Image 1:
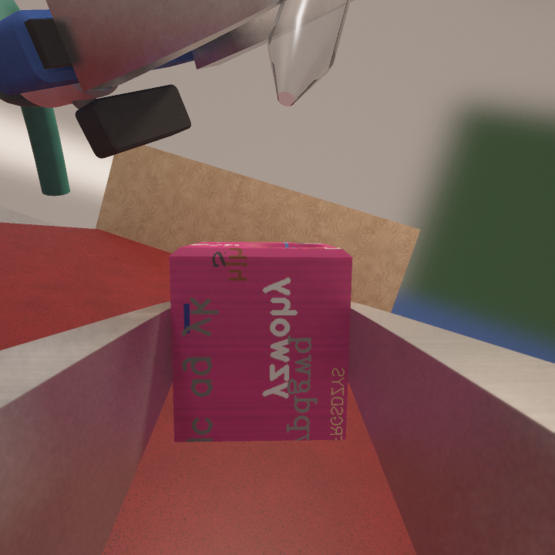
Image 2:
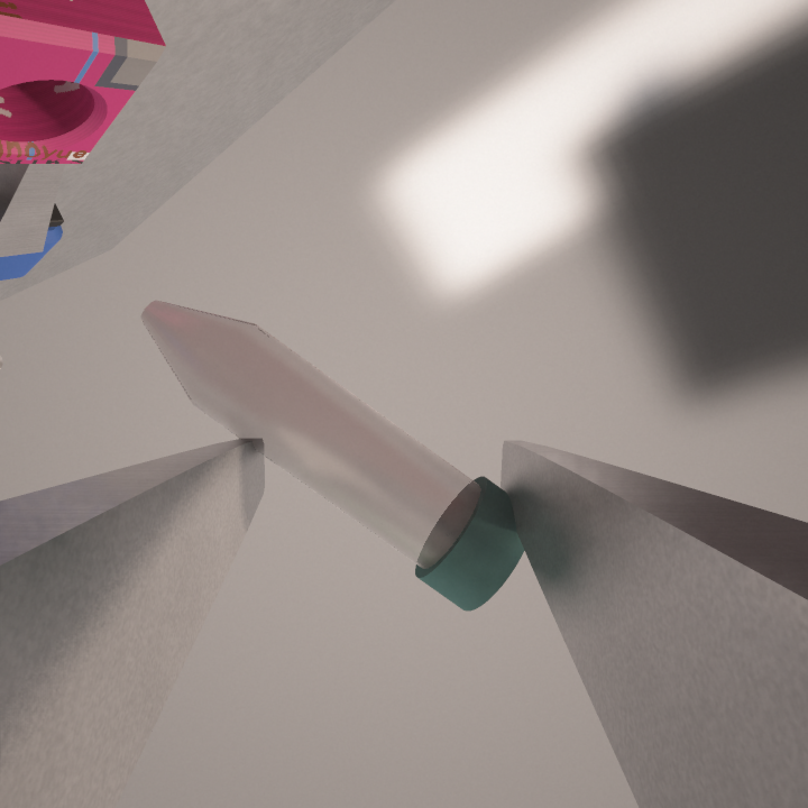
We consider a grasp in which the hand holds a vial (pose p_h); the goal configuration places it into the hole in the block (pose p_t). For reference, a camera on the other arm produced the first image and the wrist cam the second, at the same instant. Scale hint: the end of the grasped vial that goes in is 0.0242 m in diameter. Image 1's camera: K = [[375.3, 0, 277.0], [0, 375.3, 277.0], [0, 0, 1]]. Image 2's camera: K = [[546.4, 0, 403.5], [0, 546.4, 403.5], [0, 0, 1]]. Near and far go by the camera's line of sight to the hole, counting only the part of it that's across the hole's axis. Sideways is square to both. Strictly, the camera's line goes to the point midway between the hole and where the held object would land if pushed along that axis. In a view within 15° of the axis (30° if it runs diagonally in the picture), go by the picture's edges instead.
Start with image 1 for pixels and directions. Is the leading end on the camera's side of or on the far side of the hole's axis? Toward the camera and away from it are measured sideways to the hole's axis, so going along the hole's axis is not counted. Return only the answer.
far side

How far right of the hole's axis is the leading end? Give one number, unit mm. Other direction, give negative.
1

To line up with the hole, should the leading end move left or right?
left

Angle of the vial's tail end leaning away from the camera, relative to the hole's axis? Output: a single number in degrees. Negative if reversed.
27

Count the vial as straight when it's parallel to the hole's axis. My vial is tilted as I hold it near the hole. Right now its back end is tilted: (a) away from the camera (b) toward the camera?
a

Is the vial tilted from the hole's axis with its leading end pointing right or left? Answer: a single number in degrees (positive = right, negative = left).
-13

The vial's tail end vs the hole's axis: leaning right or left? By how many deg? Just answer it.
13° right
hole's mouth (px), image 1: (281, 245)
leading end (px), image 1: (286, 99)
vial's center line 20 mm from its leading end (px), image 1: (299, 55)
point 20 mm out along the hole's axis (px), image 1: (282, 185)
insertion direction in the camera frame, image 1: [-0.01, 0.99, 0.13]
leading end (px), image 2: (150, 310)
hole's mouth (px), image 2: (40, 120)
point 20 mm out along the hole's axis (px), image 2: (83, 204)
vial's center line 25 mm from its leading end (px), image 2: (237, 373)
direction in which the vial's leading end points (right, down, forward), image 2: [-0.81, -0.59, -0.04]
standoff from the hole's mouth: 48 mm
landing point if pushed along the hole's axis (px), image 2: (50, 112)
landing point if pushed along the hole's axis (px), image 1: (284, 244)

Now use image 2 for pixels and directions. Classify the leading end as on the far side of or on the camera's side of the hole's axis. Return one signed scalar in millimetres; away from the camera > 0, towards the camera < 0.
-2

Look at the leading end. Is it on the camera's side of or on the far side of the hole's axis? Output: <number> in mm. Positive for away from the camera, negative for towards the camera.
-2

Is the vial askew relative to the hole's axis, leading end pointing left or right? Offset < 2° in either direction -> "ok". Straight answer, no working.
left

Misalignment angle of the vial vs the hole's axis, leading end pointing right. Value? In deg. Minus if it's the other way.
-27
